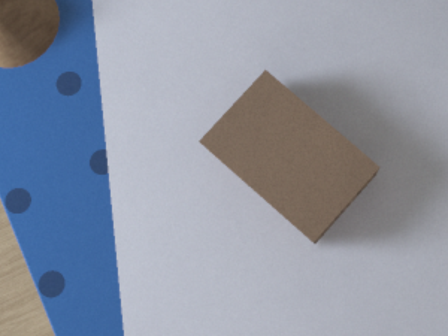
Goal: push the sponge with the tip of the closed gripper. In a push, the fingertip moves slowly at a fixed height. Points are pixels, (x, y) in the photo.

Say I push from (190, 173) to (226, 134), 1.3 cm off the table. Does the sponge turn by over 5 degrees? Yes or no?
Yes
